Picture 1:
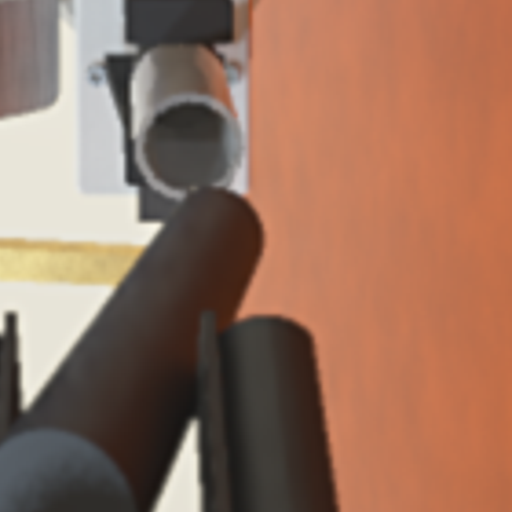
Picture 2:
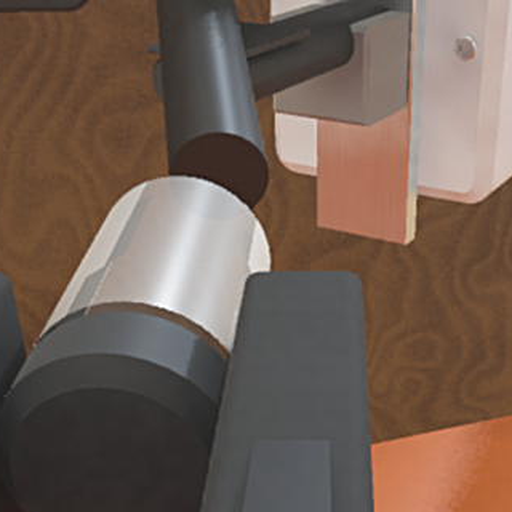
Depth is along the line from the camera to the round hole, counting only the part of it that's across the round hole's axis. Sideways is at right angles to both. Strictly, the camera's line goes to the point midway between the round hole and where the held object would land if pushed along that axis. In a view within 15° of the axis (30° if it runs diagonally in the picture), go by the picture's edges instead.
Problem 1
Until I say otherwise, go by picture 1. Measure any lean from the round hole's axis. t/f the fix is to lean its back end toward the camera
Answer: false
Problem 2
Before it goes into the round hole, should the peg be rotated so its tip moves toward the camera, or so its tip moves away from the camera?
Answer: It should be rotated so its tip moves toward the camera.
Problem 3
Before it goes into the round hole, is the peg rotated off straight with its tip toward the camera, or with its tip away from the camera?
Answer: It's rotated with its tip away from the camera.
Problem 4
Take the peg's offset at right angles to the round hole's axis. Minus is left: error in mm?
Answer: 1.5 mm
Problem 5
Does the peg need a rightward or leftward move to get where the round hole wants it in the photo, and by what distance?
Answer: Leftward, 1.5 mm
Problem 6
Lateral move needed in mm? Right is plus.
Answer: -1.5 mm
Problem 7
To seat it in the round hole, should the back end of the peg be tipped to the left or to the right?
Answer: right
